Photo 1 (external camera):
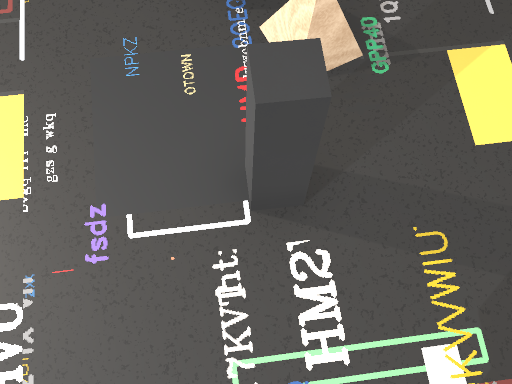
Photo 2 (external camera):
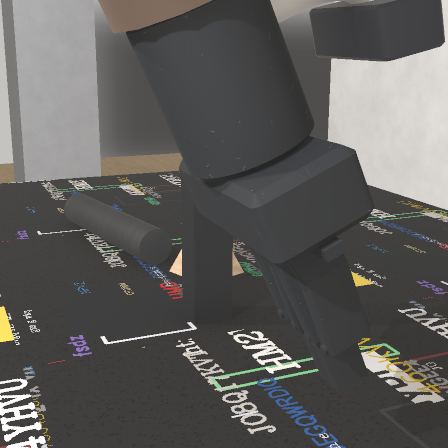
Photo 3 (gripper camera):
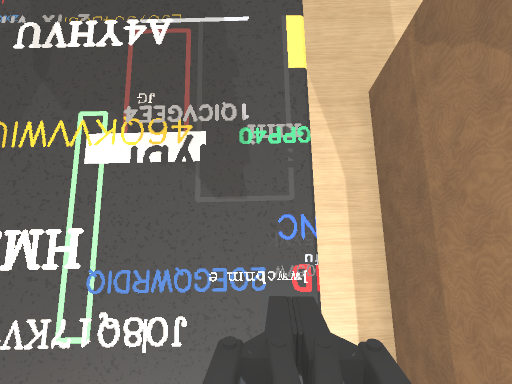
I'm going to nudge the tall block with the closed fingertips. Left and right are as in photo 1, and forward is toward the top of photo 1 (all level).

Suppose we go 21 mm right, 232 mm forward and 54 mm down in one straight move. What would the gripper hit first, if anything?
The tall block
